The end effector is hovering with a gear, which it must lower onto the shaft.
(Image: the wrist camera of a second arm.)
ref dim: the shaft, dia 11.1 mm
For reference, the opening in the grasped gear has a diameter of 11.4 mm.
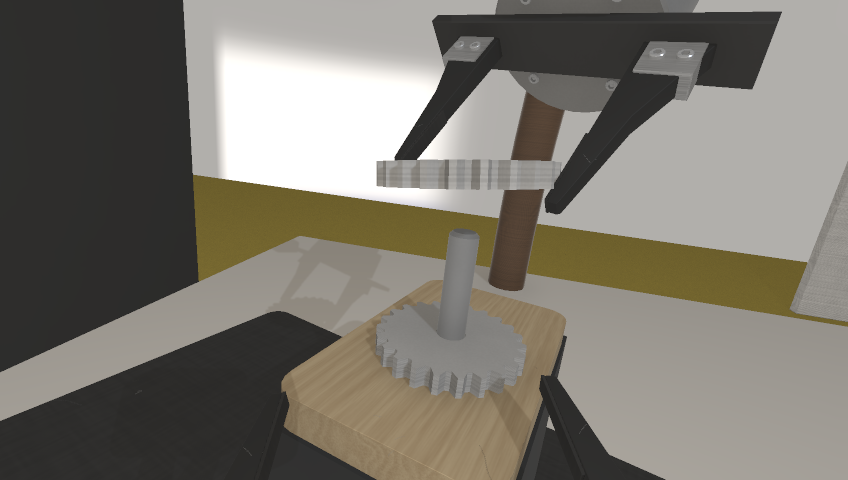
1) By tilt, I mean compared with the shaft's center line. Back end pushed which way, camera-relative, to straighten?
Toward the camera.

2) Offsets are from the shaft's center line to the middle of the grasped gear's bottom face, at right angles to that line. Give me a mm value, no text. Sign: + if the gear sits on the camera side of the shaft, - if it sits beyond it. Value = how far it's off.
10

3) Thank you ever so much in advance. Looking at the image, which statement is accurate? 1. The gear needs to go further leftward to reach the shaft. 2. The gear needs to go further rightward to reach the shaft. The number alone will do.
2

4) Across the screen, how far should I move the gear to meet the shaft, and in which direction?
2 mm to the right

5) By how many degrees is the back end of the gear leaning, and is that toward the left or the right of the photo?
6°, toward the left.

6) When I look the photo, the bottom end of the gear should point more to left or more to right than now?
left

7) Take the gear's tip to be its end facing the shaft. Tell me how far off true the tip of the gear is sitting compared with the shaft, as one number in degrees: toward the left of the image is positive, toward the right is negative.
-6°
